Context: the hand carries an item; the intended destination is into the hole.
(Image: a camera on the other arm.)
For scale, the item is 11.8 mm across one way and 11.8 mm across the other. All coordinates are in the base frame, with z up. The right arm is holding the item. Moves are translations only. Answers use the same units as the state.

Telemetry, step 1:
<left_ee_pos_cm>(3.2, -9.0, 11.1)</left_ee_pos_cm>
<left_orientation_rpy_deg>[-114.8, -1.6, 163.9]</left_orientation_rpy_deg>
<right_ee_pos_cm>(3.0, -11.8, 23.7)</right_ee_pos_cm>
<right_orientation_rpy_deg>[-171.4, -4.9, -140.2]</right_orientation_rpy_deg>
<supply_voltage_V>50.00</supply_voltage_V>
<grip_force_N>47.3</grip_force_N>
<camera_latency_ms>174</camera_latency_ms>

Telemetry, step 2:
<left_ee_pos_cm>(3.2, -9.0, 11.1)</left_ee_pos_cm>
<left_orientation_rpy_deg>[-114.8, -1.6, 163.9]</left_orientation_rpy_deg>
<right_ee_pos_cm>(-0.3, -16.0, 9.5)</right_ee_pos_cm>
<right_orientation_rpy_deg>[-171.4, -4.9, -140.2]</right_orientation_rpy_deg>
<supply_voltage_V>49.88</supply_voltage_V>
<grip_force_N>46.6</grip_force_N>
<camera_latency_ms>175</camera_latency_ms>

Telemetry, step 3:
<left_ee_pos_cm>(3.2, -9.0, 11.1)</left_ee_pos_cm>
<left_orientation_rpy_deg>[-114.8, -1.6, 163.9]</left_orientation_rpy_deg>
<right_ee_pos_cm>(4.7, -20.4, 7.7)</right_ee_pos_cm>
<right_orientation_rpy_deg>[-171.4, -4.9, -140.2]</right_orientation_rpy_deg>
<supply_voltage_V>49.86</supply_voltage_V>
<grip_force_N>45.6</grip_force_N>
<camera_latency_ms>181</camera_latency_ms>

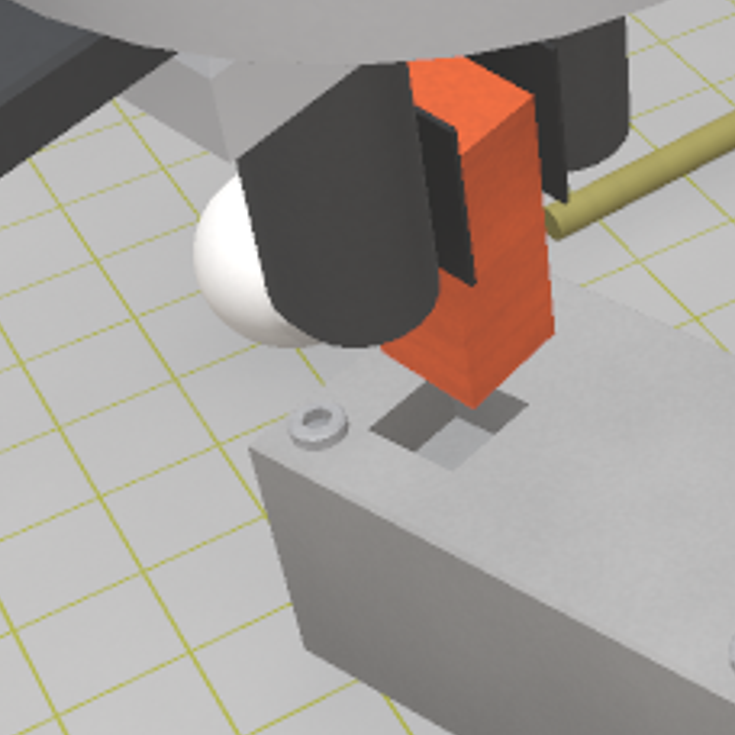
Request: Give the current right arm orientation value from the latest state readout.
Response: [-171.4, -4.9, -140.2]
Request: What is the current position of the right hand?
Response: (4.7, -20.4, 7.7)
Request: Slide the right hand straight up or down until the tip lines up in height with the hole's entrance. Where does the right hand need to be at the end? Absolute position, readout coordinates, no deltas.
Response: (4.7, -20.4, 5.3)
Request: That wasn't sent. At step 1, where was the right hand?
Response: (3.0, -11.8, 23.7)
